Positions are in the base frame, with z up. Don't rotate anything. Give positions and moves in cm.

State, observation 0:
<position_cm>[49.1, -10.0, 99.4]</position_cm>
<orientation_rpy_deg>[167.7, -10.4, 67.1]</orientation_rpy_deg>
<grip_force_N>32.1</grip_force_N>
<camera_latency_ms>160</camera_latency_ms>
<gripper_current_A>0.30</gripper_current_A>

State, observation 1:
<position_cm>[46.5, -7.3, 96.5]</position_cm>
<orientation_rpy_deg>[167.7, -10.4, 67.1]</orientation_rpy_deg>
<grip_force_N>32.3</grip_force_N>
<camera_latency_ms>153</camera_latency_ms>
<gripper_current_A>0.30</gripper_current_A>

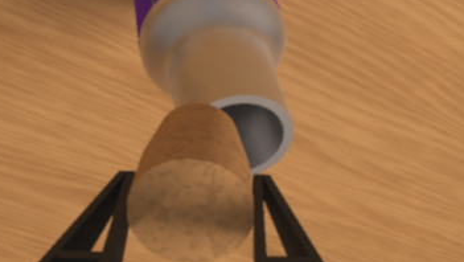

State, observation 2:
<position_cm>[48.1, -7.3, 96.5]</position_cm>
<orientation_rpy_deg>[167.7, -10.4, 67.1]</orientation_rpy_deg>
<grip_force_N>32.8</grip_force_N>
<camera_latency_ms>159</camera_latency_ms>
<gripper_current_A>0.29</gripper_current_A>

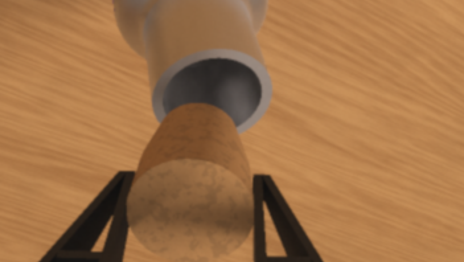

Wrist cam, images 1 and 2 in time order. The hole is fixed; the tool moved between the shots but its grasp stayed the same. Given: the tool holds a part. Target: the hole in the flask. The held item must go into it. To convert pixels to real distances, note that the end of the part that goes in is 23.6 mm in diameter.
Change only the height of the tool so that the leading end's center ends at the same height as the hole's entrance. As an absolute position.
[48.1, -7.3, 95.4]
